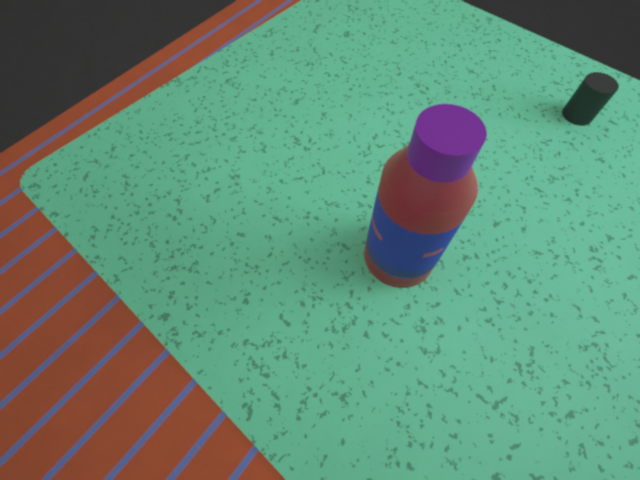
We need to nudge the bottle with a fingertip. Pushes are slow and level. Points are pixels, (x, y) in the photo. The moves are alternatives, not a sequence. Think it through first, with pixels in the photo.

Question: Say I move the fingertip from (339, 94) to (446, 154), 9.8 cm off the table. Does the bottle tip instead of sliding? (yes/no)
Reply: Center of mass: (415, 214)
The push is 9.8 cm up, and the edge of the base is 2.3 cm past the center of mass.
Tipping takes table friction over about 0.2, and most tables have more.
Answer: yes

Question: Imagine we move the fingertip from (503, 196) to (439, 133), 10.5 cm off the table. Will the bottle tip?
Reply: Center of mass: (415, 214)
The push is 10.5 cm up, and the edge of the base is 2.3 cm past the center of mass.
Tipping takes table friction over about 0.2, and most tables have more.
Answer: Yes
